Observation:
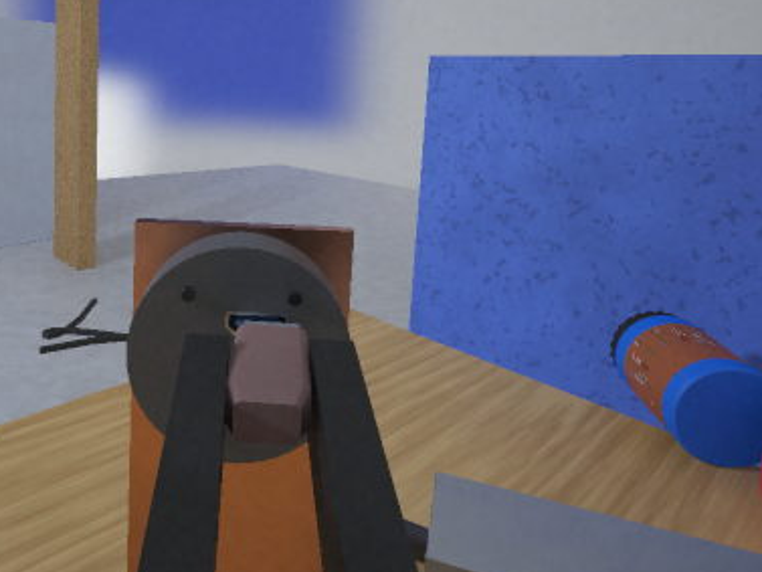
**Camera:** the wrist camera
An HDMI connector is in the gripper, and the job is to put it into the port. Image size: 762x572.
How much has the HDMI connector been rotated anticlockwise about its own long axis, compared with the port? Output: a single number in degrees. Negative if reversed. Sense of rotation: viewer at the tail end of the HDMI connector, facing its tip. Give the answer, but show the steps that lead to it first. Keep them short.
Across its tip, its midline runs from (244, 328) to (299, 332)
Matched to the port, that would run from (244, 328) to (299, 332)
So it's rolled about 0°
Final answer: 0

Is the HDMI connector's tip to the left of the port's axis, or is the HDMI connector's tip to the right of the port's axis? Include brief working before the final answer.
Tip at (271, 330), port at (256, 325)
Gap along the axis ≈ 3.1 mm
Pushed straight in, it lands at (271, 325)
Its miss has a component of 14.7 px to the right
Scale that way ≈ 3.88 px/mm
Offset = 14.7 / 3.88 = 3.8 mm
Final answer: Right

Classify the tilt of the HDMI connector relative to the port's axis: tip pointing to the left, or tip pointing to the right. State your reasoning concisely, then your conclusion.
Tip at (271, 330)
30 mm back along its center line: (268, 390)
If it were straight, that would be at (276, 390)
The difference has a component of 8.2 px to the left
At about 4.9 px/mm, that's 8.2 / 4.9 = 1.7 mm
Its tail end leans asin(1.7 / 30) = 3° that way, so its tip points to the right
Final answer: Right

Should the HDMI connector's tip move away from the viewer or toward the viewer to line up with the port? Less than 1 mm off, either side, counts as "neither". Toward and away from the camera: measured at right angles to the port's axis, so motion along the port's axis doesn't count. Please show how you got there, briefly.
Tip at (271, 330), port at (256, 325)
Gap along the axis ≈ 3.1 mm
Pushed straight in, it lands at (271, 325)
Its miss has a component of 1.1 px away from the viewer
Scale that way ≈ 3.73 px/mm
Offset = 1.1 / 3.73 = 0.3 mm
Final answer: neither
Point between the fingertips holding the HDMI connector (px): (267, 370)
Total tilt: 3°
